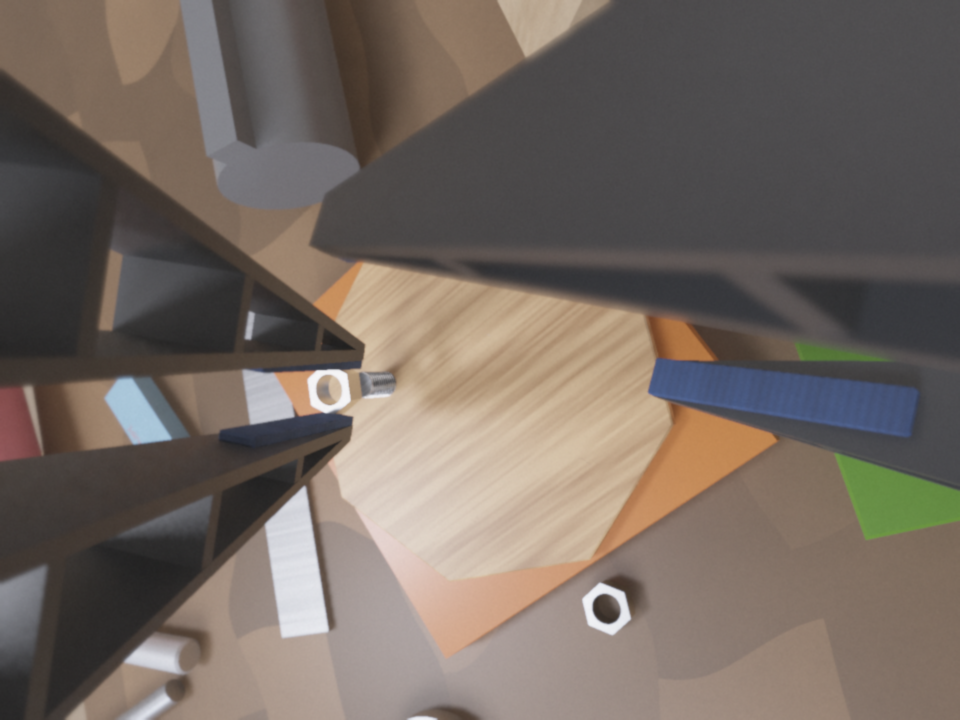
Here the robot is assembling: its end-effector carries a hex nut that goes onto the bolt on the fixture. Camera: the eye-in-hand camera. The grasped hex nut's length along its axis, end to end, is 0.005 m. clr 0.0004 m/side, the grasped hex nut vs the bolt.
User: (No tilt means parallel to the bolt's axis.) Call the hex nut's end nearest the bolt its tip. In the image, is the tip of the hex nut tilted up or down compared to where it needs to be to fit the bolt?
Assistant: up
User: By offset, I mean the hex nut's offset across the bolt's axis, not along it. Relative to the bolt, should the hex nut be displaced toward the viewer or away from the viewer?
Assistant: Toward the viewer
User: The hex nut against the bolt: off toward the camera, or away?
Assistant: away
